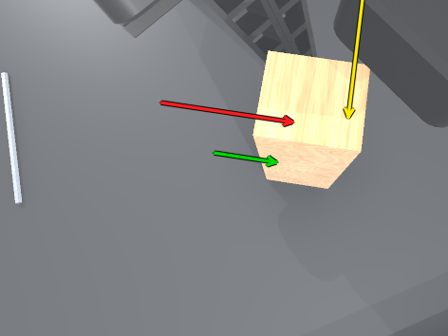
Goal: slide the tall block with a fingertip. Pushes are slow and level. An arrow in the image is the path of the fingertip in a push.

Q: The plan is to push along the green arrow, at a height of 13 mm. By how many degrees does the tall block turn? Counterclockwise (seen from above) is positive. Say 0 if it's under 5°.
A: 6
